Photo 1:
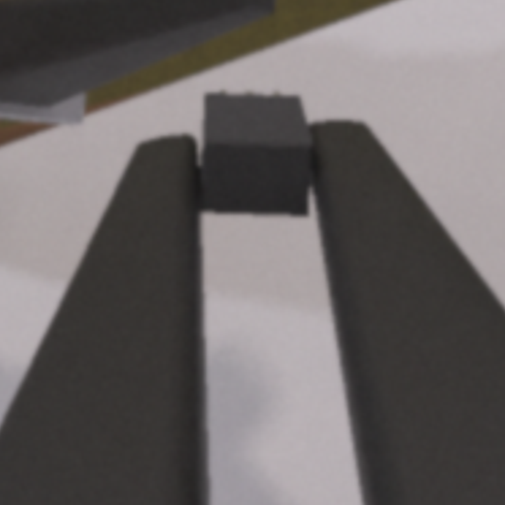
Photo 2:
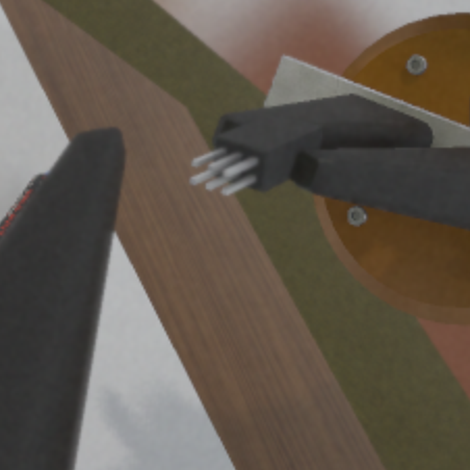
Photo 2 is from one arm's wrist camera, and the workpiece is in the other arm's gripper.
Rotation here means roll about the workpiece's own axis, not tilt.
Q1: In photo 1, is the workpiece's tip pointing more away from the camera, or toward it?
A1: Away
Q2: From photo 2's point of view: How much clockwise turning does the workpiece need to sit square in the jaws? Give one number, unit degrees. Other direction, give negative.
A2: 8
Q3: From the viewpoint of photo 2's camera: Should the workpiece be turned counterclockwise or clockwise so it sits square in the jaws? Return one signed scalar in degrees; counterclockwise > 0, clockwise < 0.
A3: -8
